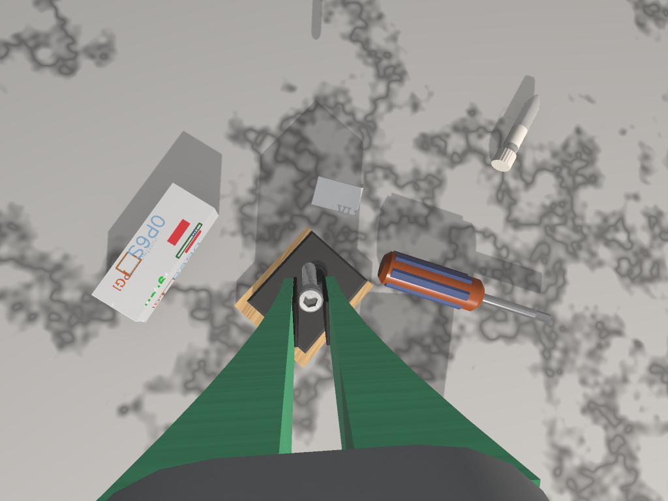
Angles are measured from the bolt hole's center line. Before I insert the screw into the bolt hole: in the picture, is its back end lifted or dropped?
Dropped
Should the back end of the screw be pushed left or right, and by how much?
Right, 2°
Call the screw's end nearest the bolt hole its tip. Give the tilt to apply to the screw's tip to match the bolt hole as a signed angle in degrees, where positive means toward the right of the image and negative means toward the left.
-2°
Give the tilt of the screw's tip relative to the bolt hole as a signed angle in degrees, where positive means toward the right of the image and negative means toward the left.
+2°
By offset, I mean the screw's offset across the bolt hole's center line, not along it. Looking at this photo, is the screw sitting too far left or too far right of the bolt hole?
It's sitting too far left.
